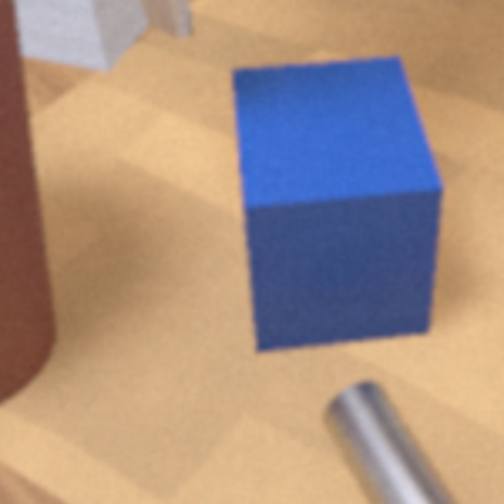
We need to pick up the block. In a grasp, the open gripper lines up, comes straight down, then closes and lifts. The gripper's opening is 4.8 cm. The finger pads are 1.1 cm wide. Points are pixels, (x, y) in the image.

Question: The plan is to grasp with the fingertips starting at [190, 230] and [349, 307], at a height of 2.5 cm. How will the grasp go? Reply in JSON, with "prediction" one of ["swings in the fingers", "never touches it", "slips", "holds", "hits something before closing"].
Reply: {"prediction": "slips"}
